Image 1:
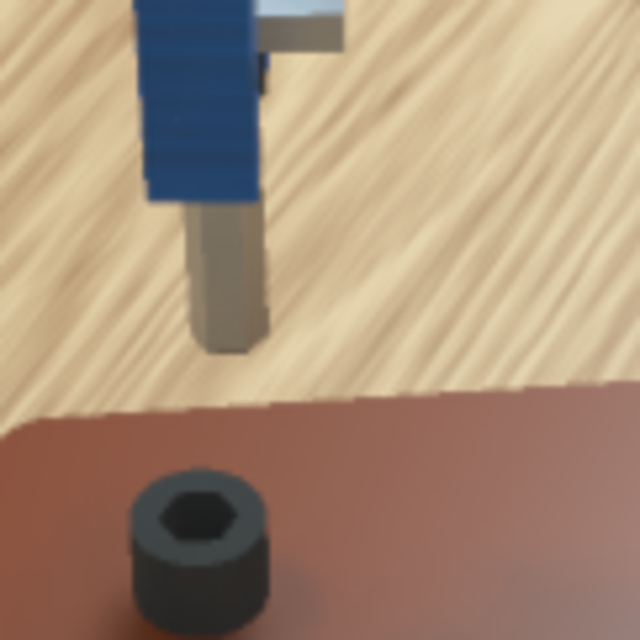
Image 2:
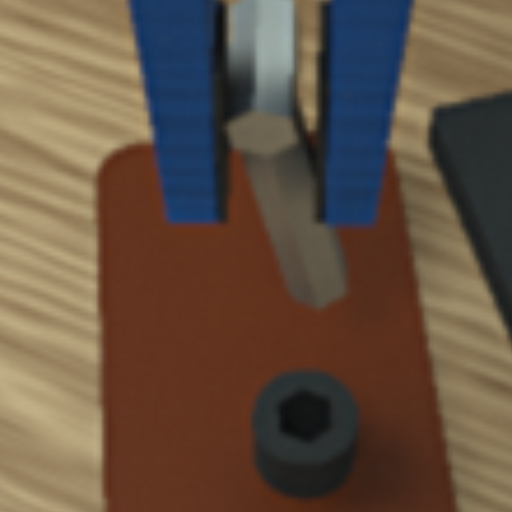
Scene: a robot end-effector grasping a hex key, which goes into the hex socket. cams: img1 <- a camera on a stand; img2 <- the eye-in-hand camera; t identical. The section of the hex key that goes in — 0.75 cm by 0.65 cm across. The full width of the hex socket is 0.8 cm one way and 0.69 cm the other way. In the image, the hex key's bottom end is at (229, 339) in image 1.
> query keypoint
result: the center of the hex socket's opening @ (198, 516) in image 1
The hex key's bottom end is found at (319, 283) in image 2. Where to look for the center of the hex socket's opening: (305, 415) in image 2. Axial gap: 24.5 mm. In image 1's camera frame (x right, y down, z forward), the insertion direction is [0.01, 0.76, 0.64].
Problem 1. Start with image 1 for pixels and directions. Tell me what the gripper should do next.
Tilt the hex key's top 11° toward the camera, pivoting on its tip. Twist it 7° counterclockwise, as seen from its top. Shift the hex key 4 mm left and 2 mm away from the camera. Then guide it straight in.
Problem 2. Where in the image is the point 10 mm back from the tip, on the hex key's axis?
(225, 247)
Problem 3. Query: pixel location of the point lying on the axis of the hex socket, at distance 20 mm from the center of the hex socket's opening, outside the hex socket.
(190, 365)
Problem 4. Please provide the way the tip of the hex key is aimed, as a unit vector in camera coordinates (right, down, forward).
[0.03, 0.87, 0.49]
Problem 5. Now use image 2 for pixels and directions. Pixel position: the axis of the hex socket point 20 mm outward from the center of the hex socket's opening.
(308, 333)
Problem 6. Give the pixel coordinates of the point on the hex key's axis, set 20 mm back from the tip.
(288, 184)
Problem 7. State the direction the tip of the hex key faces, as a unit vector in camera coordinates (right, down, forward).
[0.17, 0.59, 0.79]
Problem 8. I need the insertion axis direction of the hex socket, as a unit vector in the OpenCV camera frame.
[-0.01, 0.62, 0.79]
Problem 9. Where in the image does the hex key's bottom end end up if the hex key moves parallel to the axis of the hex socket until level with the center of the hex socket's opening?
(315, 388)
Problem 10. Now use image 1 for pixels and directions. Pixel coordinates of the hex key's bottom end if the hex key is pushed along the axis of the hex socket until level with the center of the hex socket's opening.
(237, 526)
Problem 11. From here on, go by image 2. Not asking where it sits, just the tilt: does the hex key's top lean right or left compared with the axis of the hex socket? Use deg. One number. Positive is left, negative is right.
11
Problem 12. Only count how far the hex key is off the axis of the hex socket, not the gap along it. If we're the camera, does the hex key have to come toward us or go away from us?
toward us
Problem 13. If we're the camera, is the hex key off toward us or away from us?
away from us
